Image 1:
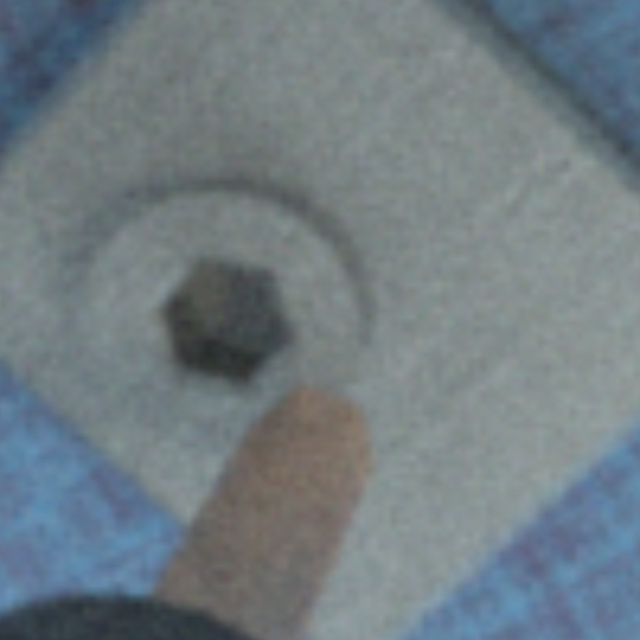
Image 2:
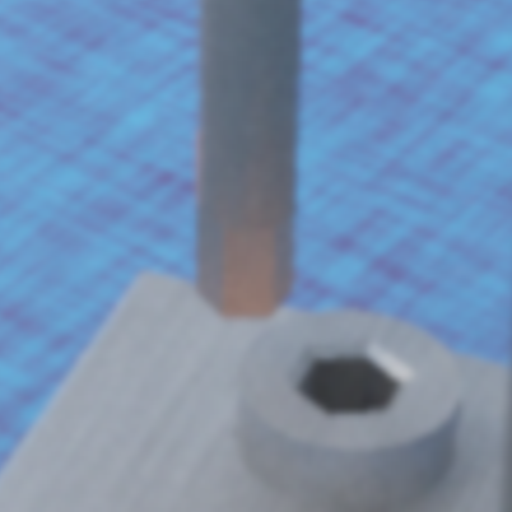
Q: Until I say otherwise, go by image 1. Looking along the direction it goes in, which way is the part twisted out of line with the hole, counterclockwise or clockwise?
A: It's twisted 6° clockwise out of line.
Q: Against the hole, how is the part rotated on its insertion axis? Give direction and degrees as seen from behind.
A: Clockwise 6°
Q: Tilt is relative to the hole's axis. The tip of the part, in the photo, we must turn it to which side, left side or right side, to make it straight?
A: right
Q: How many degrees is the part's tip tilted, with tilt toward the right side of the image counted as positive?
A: -2°
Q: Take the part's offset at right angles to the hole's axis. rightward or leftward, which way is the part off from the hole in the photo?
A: rightward
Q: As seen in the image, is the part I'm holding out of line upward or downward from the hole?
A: downward
